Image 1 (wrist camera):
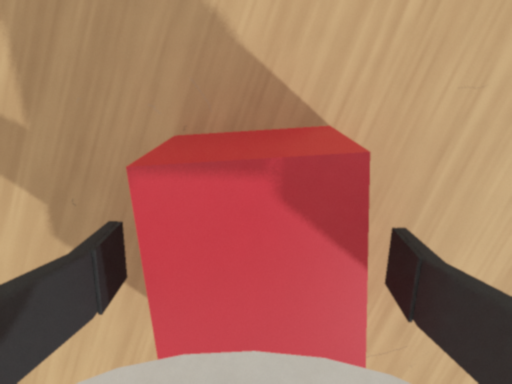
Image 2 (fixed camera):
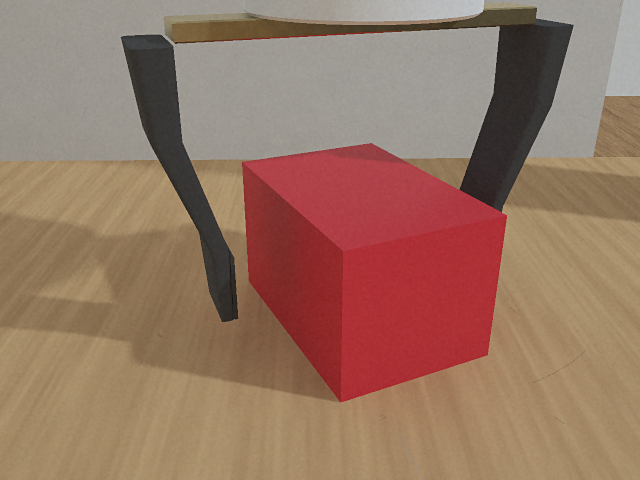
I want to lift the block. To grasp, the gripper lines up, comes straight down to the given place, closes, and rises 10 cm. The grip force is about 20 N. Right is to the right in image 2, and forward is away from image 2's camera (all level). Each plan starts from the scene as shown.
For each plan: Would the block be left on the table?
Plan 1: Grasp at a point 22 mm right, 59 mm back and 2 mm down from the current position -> Yes
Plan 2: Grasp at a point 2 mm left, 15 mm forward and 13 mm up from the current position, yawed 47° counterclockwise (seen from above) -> Yes
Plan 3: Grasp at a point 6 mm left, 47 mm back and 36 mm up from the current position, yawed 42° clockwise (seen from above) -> Yes
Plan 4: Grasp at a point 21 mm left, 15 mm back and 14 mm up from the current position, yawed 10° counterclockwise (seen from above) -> Yes
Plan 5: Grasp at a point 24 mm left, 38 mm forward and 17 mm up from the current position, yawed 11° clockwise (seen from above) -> Yes
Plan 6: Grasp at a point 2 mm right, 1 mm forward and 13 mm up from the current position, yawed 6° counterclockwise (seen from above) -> No
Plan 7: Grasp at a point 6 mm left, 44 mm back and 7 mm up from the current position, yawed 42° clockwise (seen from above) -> Yes
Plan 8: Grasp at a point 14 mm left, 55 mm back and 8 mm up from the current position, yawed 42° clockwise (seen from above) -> Yes
